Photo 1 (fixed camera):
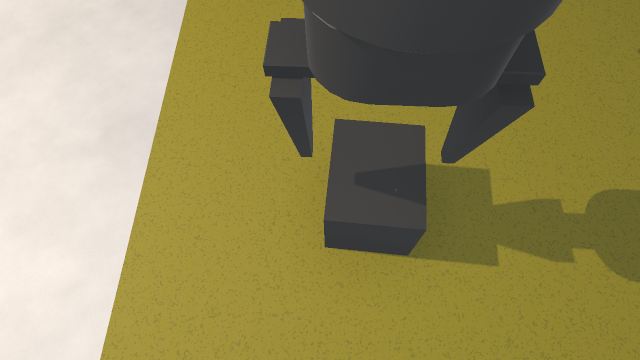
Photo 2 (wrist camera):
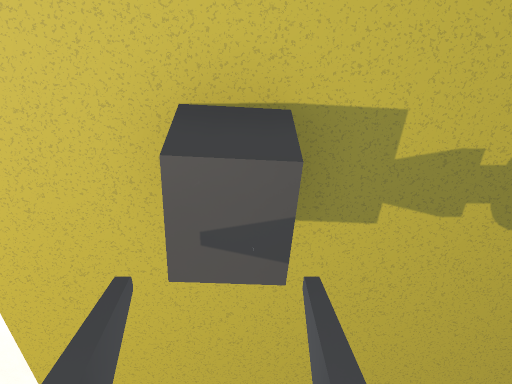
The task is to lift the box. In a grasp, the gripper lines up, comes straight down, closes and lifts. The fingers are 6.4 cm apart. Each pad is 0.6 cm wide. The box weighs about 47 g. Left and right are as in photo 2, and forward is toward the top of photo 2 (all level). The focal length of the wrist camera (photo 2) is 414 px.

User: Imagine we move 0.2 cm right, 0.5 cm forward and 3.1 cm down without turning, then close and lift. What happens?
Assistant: It's held firmly, and lifts cleanly.
